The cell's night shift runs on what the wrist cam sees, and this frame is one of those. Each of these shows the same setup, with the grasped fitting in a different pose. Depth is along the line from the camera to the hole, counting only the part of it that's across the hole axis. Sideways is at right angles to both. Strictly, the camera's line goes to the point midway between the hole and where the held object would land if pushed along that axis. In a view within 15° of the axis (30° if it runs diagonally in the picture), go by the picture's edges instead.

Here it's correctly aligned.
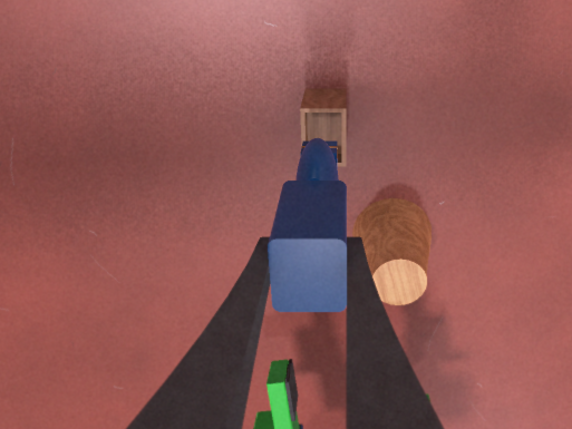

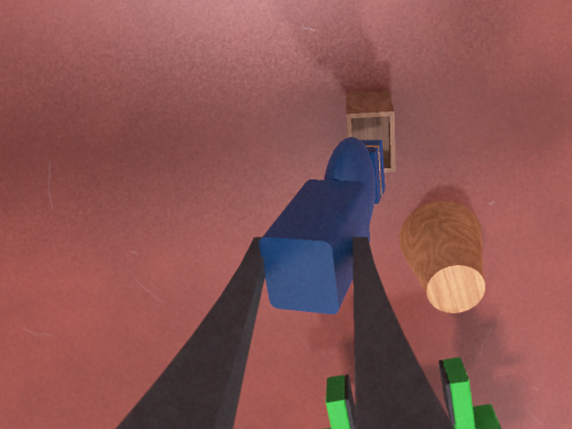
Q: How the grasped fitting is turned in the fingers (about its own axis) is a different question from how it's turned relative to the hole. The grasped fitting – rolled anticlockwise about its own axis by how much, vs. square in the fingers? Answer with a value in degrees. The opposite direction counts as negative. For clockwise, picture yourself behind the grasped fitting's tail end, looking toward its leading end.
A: 5
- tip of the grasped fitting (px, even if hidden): (367, 163)
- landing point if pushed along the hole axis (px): (366, 144)
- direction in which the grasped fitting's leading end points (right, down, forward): [0.27, -0.46, 0.84]

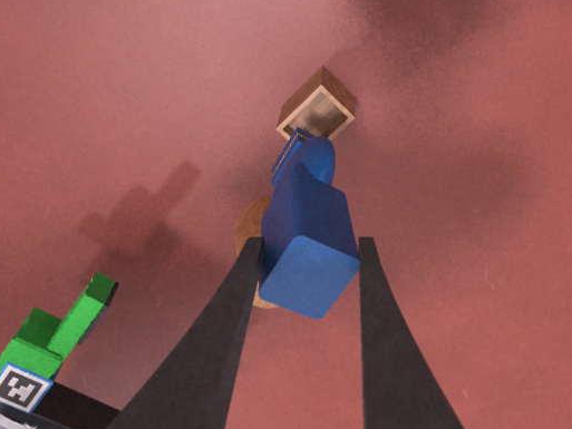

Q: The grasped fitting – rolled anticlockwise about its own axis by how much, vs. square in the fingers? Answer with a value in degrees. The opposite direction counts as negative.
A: -32

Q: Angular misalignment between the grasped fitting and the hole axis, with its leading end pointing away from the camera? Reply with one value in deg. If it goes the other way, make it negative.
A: -2
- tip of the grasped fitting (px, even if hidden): (298, 154)
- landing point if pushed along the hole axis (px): (301, 135)
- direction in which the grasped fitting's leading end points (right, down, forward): [-0.11, -0.52, 0.85]

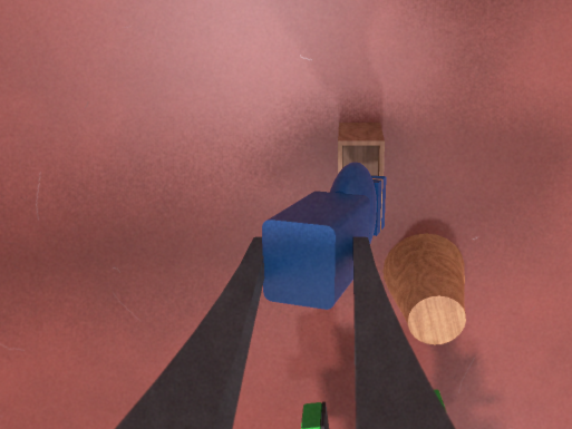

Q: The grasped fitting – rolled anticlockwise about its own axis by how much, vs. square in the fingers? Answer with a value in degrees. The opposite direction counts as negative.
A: -1

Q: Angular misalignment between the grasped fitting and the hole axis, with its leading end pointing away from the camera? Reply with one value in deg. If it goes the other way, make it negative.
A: 10
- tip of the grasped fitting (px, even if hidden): (369, 199)
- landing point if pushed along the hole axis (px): (367, 180)
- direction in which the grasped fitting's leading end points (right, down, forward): [0.28, -0.24, 0.93]

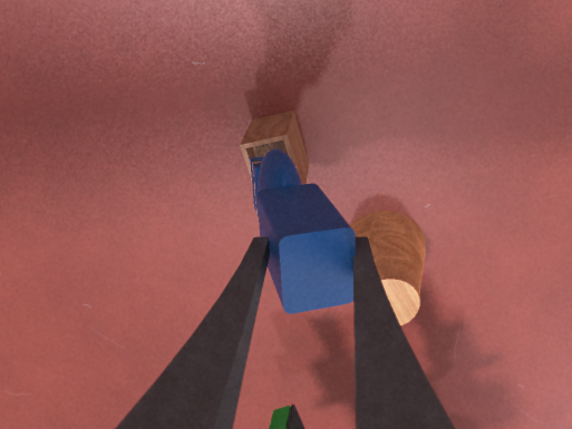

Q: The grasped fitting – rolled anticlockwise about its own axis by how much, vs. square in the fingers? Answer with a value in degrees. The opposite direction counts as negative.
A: 1

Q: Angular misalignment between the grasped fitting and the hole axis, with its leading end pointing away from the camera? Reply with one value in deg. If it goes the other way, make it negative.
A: 11
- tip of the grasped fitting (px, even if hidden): (268, 180)
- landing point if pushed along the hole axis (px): (272, 168)
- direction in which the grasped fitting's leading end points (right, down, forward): [-0.30, -0.36, 0.88]

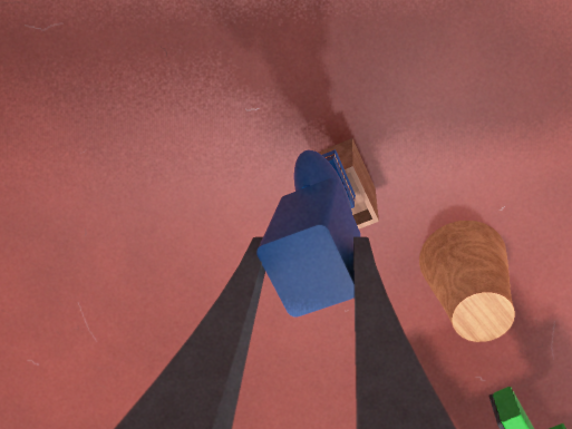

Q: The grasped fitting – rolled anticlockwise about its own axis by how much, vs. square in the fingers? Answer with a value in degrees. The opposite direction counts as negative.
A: 23

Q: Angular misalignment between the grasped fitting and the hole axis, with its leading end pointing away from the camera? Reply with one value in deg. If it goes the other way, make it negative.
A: 5
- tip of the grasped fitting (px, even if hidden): (330, 177)
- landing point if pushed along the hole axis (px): (330, 176)
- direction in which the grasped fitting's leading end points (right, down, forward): [0.05, -0.38, 0.92]

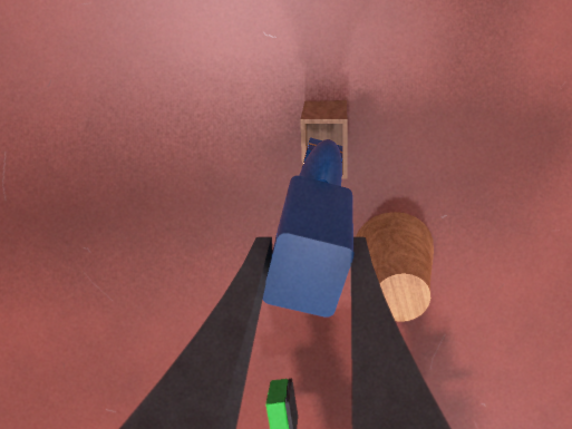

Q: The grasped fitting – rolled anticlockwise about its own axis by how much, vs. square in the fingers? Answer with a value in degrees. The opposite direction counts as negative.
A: -16

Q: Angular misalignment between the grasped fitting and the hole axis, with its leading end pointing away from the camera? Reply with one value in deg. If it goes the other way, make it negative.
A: -2
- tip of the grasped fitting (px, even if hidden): (319, 164)
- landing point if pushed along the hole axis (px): (321, 145)
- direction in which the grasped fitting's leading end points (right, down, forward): [0.00, -0.46, 0.89]

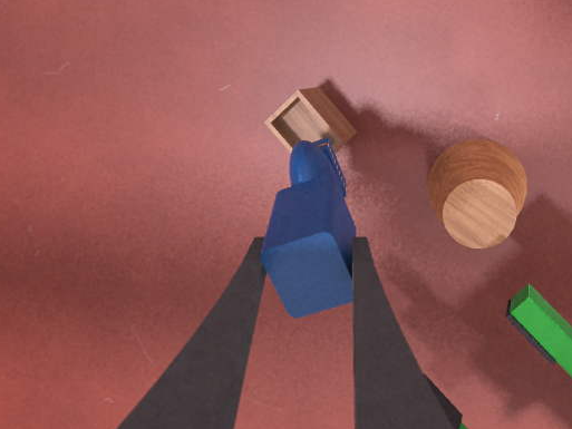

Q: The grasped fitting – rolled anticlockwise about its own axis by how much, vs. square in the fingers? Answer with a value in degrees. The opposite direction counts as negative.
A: 20

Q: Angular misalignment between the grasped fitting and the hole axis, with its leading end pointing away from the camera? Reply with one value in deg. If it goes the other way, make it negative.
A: 4
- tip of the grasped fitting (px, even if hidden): (321, 164)
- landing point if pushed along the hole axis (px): (326, 160)
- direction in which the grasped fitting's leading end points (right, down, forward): [0.00, -0.46, 0.89]
